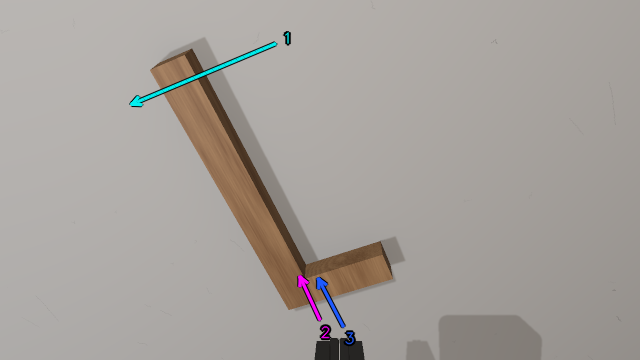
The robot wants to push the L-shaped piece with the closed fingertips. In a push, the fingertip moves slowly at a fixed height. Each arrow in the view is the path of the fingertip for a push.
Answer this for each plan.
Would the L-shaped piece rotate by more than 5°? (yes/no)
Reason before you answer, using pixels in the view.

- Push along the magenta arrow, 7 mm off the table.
Center of mass: [271, 213]
Path: [319, 319] to [300, 277]
The line of the push goes through the center of mass.
That leaves almost no lever to turn it.
Answer: no
